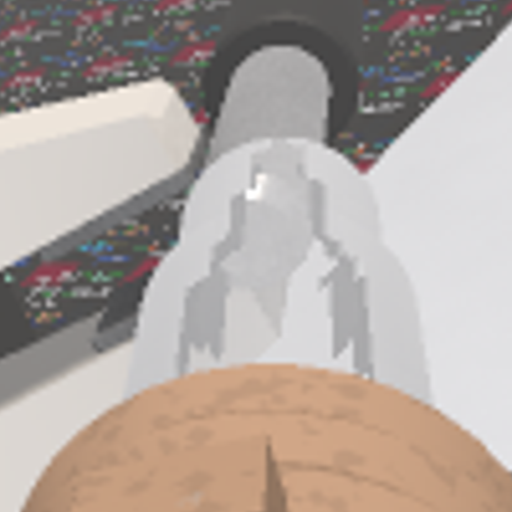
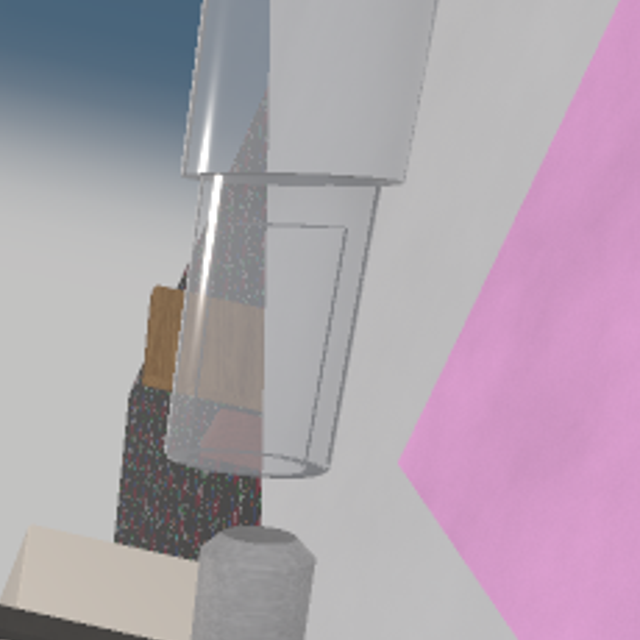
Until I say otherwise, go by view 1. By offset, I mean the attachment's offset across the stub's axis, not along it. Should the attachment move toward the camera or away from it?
away

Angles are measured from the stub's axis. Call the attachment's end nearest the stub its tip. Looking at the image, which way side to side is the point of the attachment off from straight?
Left

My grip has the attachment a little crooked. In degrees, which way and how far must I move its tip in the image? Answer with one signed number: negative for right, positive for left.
-2°

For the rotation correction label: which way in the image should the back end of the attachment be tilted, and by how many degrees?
Left, 2°

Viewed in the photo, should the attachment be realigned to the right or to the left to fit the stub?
Left
